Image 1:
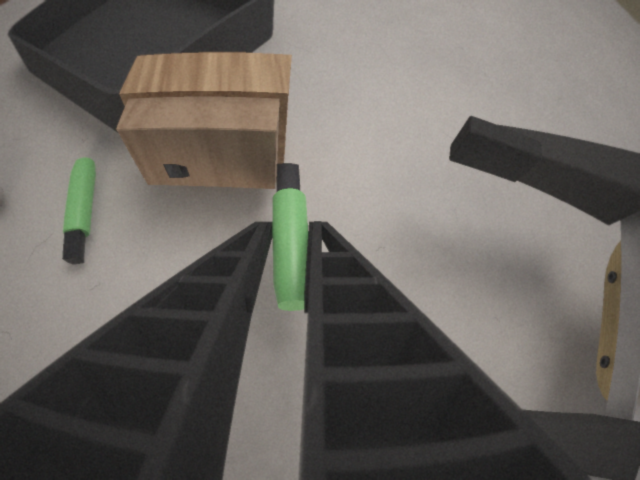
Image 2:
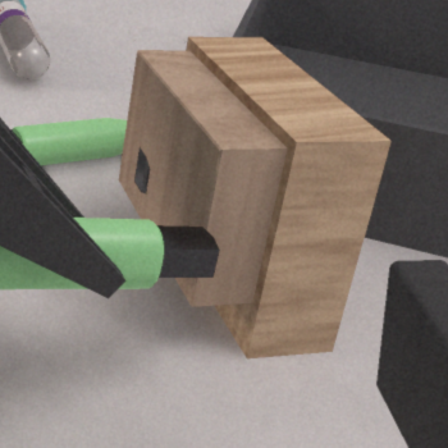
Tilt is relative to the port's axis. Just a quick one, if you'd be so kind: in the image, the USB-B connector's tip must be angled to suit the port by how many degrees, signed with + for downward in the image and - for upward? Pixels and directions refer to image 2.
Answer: -3°
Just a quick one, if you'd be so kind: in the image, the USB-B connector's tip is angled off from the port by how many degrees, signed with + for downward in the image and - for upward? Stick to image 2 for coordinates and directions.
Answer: +3°
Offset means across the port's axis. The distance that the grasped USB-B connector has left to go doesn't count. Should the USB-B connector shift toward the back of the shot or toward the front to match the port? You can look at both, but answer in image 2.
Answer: Toward the back
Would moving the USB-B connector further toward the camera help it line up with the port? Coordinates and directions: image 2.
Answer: No
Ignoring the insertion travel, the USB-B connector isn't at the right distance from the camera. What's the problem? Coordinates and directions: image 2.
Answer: It's too close to the camera.
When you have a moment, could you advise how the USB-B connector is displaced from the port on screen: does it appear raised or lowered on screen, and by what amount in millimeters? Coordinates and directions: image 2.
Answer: Lowered, 17.1 mm
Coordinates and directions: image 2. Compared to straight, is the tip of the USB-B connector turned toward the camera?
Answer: No
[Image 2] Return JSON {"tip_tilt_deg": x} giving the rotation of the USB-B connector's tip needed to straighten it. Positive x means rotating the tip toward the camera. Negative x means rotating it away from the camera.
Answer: {"tip_tilt_deg": 6}
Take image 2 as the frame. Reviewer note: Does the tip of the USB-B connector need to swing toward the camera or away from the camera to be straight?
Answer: The tip needs to swing 6° toward the camera.
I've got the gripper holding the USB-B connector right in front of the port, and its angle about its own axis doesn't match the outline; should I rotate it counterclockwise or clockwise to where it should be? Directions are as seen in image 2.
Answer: Rotate it 7° clockwise.
